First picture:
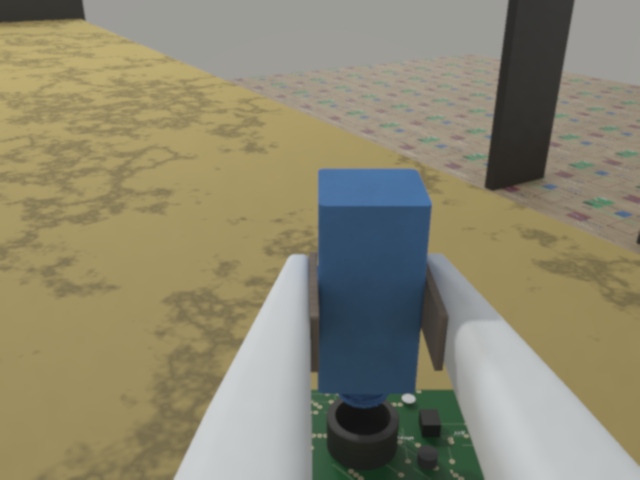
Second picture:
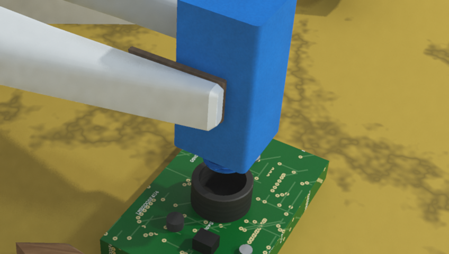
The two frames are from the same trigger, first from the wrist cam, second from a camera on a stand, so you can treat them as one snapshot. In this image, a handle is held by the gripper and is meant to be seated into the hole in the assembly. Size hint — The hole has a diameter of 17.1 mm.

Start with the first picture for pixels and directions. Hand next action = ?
It's lined up and straight, so guide it straight in.
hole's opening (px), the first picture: [362, 415]
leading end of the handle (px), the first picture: [362, 391]
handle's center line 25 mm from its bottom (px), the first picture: [365, 320]
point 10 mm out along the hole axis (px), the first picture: [364, 389]
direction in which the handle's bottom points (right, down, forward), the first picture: [0.00, 0.90, 0.43]
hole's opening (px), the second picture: [222, 178]
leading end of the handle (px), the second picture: [225, 158]
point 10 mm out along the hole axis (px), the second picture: [224, 157]
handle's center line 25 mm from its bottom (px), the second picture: [229, 102]
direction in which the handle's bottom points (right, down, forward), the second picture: [-0.06, 0.76, 0.65]
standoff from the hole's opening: 9.1 mm
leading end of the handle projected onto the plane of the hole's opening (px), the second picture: [223, 177]
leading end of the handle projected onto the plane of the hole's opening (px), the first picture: [361, 415]
